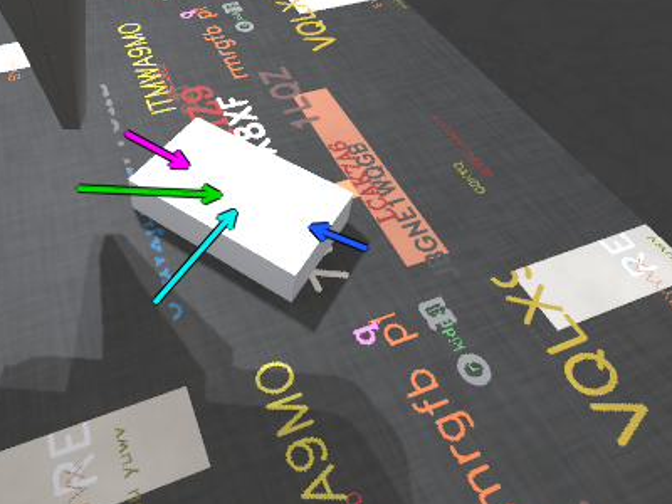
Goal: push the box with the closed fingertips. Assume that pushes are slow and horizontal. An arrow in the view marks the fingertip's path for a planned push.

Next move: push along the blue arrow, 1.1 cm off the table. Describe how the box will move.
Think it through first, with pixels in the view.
The push goes from (365, 248) to (312, 227).
In the view, it goes mostly left.
The center of mass is at (239, 200).
The push's line passes through the center of mass.
Pushing left, through the center of mass, slides it with almost no turn.
Answer: It slides along with almost no turn.
